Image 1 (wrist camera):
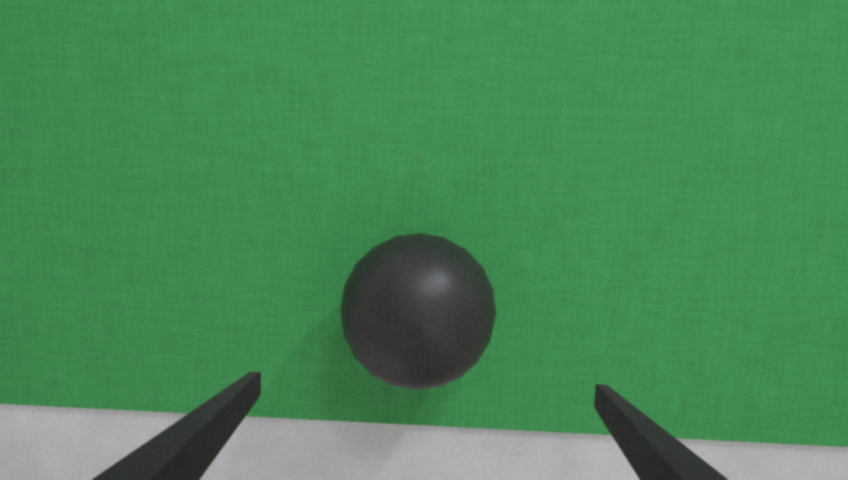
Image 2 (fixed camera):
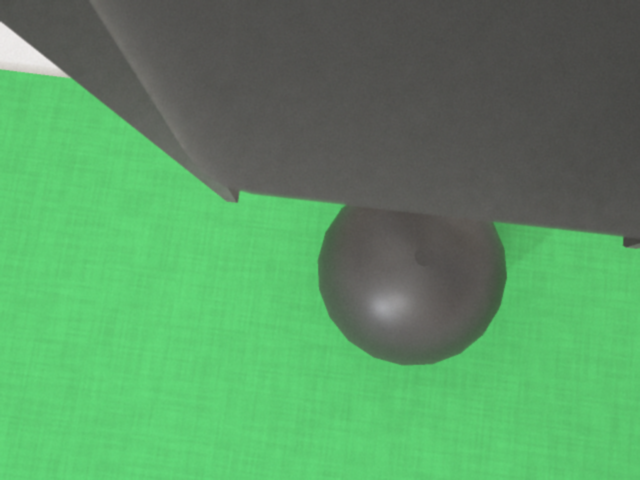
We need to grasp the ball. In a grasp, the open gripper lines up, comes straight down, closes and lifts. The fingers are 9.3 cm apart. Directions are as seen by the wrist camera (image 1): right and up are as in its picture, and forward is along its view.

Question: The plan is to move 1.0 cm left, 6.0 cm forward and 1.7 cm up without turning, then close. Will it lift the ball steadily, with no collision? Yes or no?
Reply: Yes
